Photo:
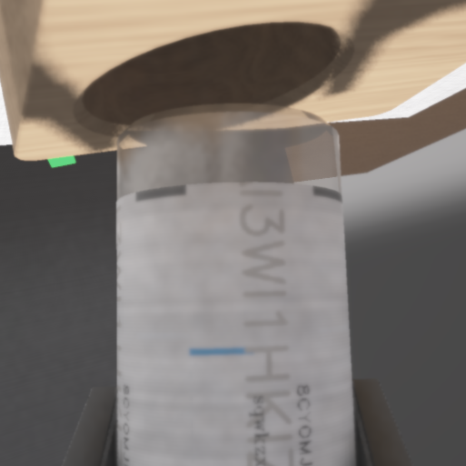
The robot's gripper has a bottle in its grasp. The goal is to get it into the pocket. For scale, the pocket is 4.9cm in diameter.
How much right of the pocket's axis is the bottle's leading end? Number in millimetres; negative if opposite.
0.2

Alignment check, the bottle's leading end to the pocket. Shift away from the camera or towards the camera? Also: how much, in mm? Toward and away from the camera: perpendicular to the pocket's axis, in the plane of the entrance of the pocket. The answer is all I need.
6.7 mm towards

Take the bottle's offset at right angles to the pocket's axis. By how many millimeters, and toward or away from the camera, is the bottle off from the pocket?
6.7 mm away from the camera.

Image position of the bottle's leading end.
(227, 132)

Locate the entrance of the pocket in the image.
(216, 89)

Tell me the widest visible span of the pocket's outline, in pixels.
265

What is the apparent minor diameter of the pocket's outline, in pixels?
88

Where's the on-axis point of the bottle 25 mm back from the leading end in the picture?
(231, 260)

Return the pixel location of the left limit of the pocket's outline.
(89, 121)

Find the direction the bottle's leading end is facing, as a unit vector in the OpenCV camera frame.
[-0.03, -0.99, 0.15]

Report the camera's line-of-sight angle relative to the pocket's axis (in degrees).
71

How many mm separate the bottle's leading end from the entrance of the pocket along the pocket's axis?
6.8 mm

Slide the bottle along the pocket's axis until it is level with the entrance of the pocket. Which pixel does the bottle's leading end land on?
(219, 99)
